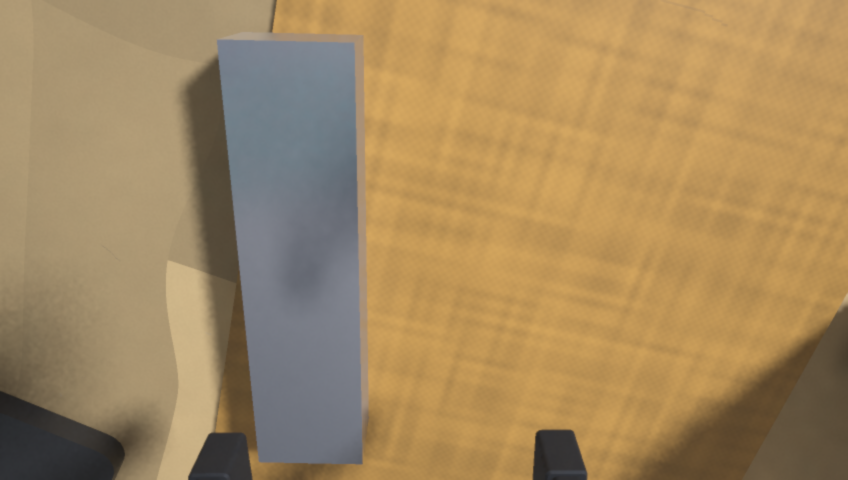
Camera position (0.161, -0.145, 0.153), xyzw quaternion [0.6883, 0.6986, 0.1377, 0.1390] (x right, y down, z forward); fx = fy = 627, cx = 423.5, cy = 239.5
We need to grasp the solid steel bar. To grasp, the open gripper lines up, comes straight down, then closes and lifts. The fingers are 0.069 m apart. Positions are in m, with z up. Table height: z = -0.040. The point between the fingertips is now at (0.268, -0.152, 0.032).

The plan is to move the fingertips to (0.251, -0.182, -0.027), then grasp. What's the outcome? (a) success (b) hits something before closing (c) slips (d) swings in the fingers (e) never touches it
a

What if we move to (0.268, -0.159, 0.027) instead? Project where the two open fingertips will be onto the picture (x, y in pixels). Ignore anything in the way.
(226, 444) and (502, 442)

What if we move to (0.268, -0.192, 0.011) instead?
(123, 403) and (375, 400)

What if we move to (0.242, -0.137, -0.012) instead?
(331, 280) and (568, 278)

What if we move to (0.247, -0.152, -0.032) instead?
(295, 268) and (508, 266)

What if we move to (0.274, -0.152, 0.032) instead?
(252, 477) and (531, 474)
